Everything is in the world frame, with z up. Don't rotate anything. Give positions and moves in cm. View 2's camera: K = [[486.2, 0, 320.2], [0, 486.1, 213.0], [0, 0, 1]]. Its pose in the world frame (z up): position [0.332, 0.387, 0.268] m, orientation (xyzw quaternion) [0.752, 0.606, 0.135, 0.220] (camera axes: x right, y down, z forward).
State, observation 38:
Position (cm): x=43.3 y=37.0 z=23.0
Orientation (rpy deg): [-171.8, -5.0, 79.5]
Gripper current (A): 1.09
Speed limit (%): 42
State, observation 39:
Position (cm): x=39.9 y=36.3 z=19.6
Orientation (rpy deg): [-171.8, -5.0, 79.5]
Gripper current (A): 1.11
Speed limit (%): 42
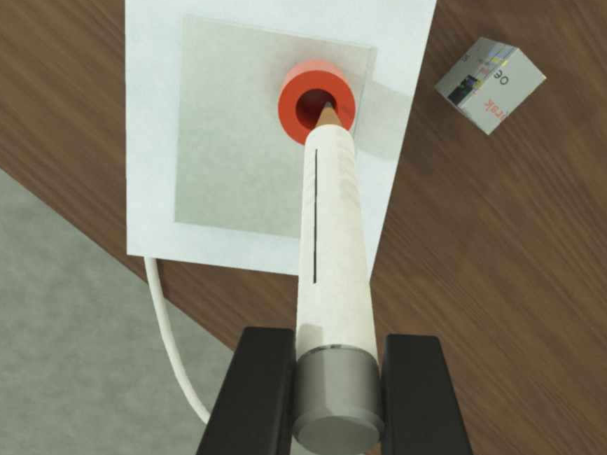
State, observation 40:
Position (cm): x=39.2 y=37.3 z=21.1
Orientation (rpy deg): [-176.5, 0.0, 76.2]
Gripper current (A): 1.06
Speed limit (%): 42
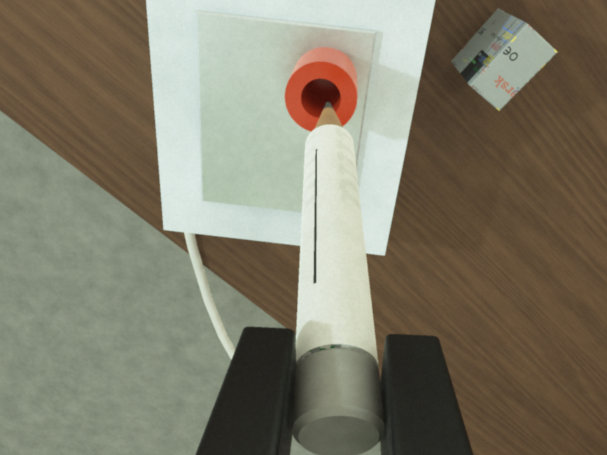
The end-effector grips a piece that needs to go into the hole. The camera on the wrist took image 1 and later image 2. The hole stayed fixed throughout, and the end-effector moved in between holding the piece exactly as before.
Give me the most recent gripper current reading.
1.06 A
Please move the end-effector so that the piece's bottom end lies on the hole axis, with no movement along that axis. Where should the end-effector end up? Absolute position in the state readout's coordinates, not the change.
x=39.5 y=36.9 z=21.1
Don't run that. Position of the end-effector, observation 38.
x=43.3 y=37.0 z=23.0
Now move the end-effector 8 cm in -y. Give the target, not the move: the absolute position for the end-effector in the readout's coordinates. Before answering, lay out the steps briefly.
Now at x=39.2 y=37.3 z=21.1
Move by x=0.0 y=-8.0 z=0.0
x: 39.2 + 0.0 = 39.2
y: 37.3 - 8.0 = 29.3
z: 21.1 + 0.0 = 21.1
Answer: x=39.2 y=29.3 z=21.1
